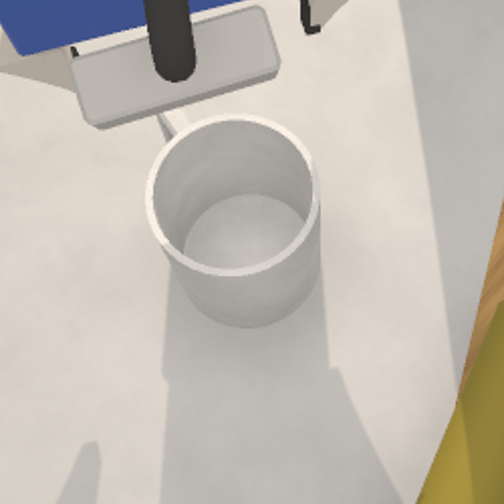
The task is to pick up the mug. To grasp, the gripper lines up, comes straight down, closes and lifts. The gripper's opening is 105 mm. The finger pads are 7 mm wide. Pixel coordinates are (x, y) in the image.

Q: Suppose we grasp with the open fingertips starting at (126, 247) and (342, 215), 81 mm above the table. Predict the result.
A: It's held firmly, and lifts cleanly.
